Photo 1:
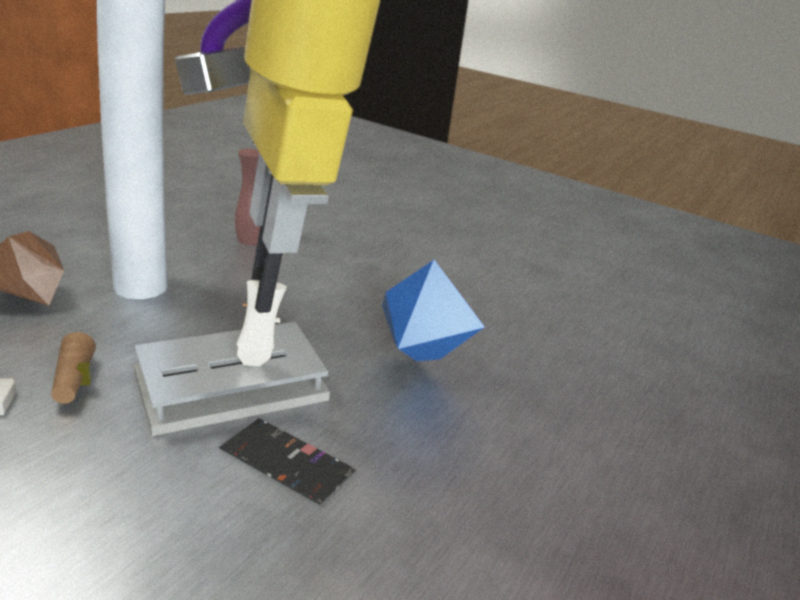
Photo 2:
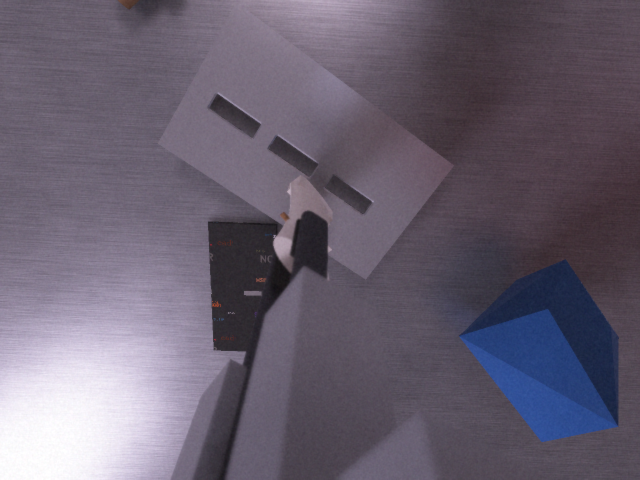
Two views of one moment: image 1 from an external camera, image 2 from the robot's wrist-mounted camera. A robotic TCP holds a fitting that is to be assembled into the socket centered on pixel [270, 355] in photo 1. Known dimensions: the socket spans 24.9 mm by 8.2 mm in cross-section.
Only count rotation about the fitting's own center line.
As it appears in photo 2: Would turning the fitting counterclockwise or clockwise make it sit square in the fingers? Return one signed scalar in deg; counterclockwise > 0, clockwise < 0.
16
